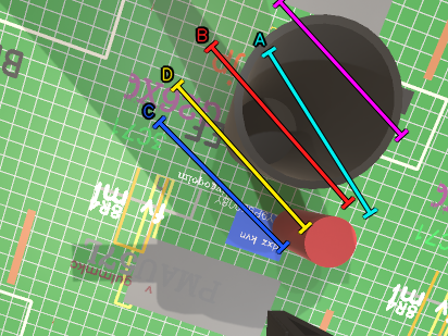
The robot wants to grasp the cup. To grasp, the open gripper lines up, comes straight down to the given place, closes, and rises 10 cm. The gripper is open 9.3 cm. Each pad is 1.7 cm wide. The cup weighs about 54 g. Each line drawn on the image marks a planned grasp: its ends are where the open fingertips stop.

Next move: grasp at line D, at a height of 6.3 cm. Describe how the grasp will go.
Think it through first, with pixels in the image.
Open fingertips: (177, 85) and (305, 228)
Way in: clear.
The fingers overlap it by 2.2 cm from their tips.
They meet a corner or a slope.
That's too steep for friction to hold.
Answer: It slips out as the fingers close.
